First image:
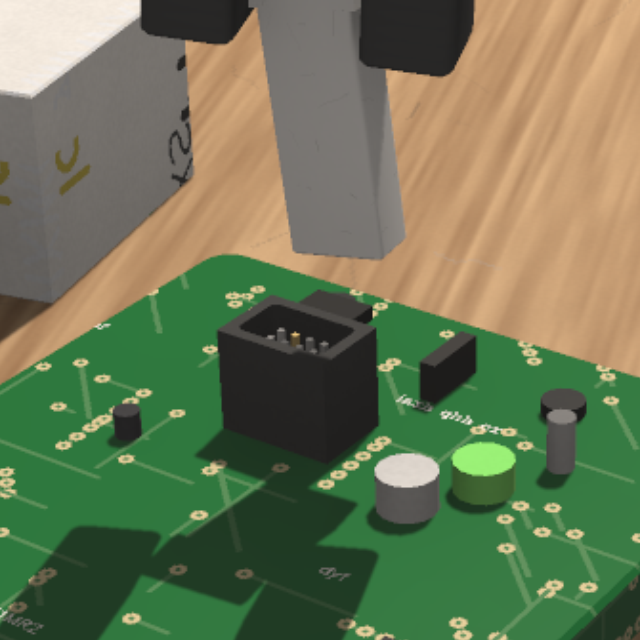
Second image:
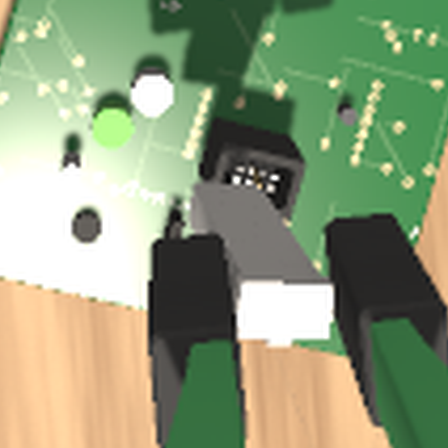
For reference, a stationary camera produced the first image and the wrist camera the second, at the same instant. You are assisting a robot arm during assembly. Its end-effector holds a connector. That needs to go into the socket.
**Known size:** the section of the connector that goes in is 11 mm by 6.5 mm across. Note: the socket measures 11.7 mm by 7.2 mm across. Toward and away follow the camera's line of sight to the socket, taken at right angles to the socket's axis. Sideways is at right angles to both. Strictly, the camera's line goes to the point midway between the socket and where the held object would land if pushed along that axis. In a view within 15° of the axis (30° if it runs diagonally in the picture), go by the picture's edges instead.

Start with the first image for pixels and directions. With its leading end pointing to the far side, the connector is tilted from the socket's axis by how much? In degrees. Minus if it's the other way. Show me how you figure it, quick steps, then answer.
Leading end at [349, 246]
20 mm back along its center line: [325, 69]
If it were straight, that would be at [344, 72]
The difference has a component of 5.7 px to the far side
At about 3.72 px/mm, that's 5.7 / 3.72 = 1.5 mm
Its back end leans asin(1.5 / 20) = 4° that way, so its leading end points to the near side
Final answer: -4

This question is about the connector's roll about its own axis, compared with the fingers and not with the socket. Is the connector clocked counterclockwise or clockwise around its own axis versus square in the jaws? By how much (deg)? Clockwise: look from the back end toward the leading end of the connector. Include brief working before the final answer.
Across its leading end, its midline runs from [304, 242] to [395, 249]
Square in the fingers, that would run from [300, 247] to [399, 245]
So it's rolled about 14° clockwise
Final answer: 14 degrees clockwise

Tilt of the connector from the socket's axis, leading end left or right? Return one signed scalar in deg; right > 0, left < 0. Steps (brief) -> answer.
Leading end at [349, 246]
20 mm back along its center line: [325, 69]
If it were straight, that would be at [344, 72]
The difference has a component of 18.5 px left
At about 9.67 px/mm, that's 18.5 / 9.67 = 1.9 mm
Its back end leans asin(1.9 / 20) = 5° that way, so its leading end points right
Final answer: 5

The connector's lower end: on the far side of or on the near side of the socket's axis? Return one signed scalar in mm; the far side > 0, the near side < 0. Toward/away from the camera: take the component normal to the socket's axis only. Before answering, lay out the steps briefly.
The first image: leading end at [349, 246], socket at [296, 328]
The second image: leading end at [224, 203], socket at [257, 182]
Let g be the gap along the axis, d the offset away from the first image's camera, and s the offset to the right in the first image
s ≈ 6.2 mm
In the first image it looks 8.7 mm out along the axis: 0.88 g + 0.48 d - 0.01 s = 8.7
In the second image it looks 0.6 mm out along the axis: 0.42 g + 0.91 d - 0.05 s = 0.6
Solving: g = 12.6 mm, d = -4.8 mm
Final answer: -4.8

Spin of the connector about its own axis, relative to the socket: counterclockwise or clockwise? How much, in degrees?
9 degrees counterclockwise

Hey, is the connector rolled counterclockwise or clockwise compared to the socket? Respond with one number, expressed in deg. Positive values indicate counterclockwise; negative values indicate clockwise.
9
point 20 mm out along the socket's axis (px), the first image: [289, 165]
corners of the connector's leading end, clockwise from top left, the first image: [290, 254], [318, 230], [408, 238], [382, 261]
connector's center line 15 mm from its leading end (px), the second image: [252, 252]
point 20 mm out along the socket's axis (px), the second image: [281, 237]
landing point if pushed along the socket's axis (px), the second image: [213, 171]
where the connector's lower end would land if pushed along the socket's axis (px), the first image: [352, 346]

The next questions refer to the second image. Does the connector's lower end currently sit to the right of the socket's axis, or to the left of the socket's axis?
left

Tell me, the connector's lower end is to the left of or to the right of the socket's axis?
left

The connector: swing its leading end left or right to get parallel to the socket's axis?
right
